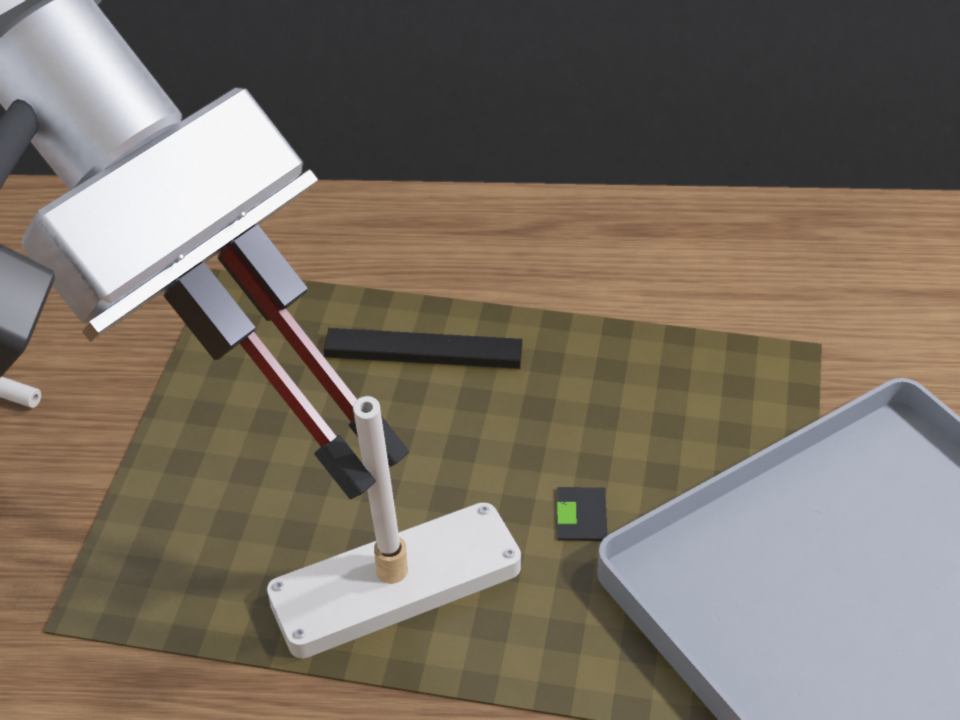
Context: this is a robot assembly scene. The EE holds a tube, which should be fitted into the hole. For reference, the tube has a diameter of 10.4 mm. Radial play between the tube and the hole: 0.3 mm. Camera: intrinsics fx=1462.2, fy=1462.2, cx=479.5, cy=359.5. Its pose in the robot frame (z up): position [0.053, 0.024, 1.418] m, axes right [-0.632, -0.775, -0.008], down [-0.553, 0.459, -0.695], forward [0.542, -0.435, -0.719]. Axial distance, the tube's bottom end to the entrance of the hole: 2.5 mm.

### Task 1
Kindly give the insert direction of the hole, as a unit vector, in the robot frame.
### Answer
[0.00, 0.00, -1.00]
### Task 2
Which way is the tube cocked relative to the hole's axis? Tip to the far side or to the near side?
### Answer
Far side
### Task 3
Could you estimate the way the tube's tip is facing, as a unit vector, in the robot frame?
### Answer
[0.13, -0.12, -0.98]
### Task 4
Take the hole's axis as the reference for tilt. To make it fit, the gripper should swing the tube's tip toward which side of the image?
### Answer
Left
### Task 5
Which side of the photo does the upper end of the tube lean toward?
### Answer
The left.
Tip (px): [388, 543]
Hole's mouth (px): [390, 547]
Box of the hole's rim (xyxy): [378, 538, 401, 557]
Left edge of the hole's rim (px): [378, 548]
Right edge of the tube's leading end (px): [399, 542]
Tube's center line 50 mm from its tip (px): [379, 490]
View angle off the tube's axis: 27°
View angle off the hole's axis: 37°
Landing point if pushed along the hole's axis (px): [388, 546]
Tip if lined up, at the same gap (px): [389, 544]
